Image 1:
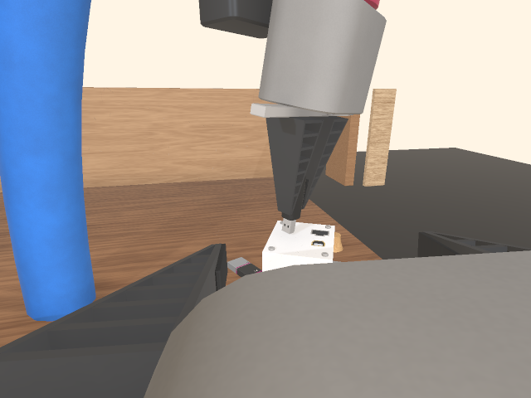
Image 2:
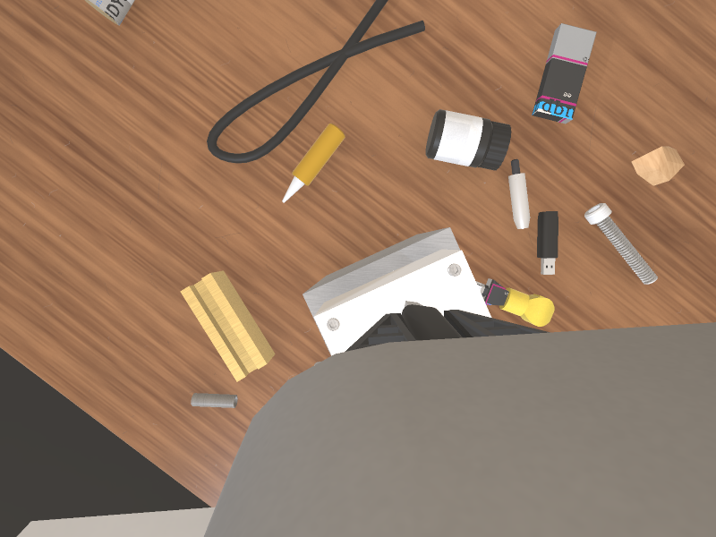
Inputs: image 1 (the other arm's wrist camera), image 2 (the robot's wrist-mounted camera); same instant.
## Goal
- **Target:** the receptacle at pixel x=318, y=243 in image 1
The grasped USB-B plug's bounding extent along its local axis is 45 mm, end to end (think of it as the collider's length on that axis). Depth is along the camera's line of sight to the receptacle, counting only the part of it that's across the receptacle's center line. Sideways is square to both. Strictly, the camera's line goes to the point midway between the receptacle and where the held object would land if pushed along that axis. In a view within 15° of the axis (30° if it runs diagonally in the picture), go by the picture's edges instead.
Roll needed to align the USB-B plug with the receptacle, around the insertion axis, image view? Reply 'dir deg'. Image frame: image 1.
ccw 32

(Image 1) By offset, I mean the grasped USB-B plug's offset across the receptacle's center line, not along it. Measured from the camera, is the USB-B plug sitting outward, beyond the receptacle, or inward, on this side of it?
Outward

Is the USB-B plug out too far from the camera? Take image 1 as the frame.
Yes

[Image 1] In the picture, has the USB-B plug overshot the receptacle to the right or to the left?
It has overshot to the left.

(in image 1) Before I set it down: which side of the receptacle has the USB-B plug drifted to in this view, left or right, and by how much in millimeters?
Left, 22.8 millimeters

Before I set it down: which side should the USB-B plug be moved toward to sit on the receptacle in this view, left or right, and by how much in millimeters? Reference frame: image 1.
Right, 22.8 millimeters

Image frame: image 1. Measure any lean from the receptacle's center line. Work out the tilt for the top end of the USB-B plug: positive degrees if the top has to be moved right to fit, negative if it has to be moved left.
-6°

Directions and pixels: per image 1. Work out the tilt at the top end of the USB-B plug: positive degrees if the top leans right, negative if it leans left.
+6°
